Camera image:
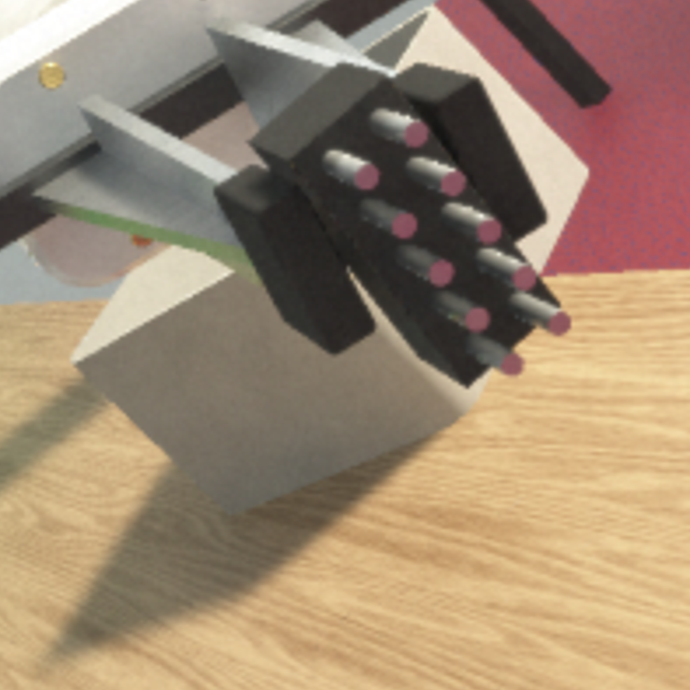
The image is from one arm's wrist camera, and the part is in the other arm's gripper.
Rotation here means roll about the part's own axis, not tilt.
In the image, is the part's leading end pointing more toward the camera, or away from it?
Toward
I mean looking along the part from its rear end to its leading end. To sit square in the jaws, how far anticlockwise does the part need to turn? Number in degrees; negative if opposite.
9.6
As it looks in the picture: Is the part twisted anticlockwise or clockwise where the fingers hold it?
Anticlockwise
